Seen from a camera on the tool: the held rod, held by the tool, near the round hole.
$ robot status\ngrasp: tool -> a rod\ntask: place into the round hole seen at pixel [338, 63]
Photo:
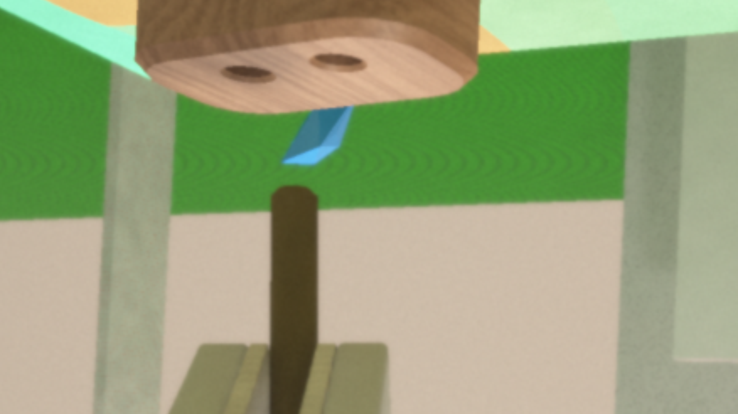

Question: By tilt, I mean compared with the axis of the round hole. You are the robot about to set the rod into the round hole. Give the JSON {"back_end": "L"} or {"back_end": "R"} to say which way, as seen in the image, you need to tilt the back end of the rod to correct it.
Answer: {"back_end": "L"}
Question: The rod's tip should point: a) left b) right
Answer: b
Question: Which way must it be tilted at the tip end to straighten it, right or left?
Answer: right
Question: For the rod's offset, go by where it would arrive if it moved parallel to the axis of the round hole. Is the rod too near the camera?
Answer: Yes
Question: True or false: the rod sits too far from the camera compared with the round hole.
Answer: False
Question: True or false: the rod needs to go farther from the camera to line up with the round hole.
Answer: True
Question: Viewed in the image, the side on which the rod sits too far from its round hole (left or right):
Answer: Left
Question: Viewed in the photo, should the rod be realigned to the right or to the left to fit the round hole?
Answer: Right
